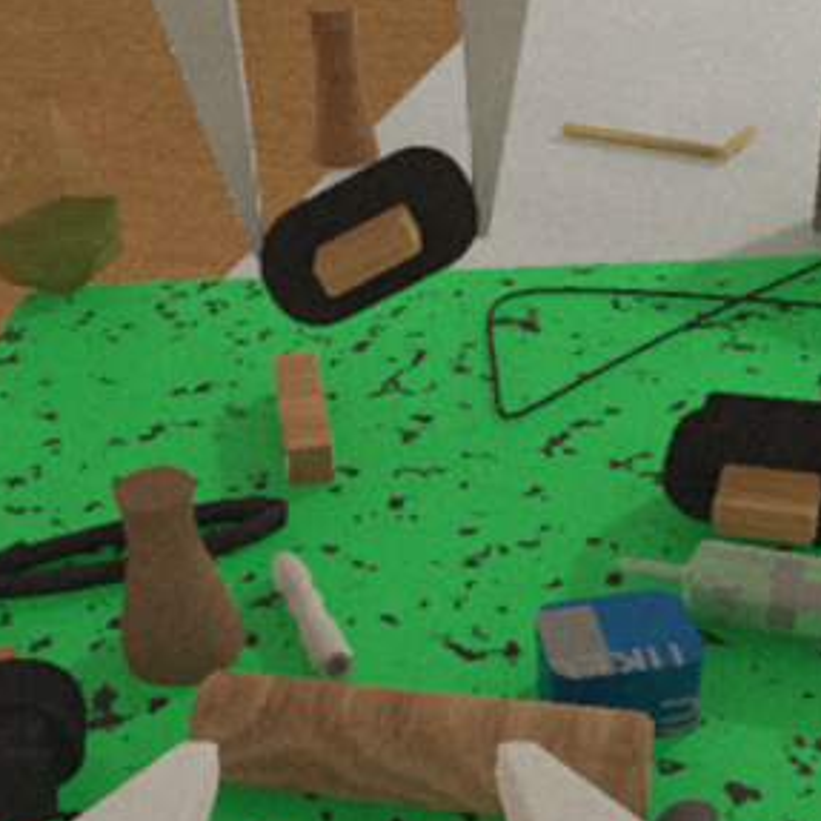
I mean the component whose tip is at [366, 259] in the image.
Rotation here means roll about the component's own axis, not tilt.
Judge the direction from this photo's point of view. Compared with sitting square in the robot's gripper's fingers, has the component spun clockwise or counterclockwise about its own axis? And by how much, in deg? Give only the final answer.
counterclockwise, 22°

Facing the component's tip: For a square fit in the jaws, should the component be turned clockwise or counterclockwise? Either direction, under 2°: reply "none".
clockwise
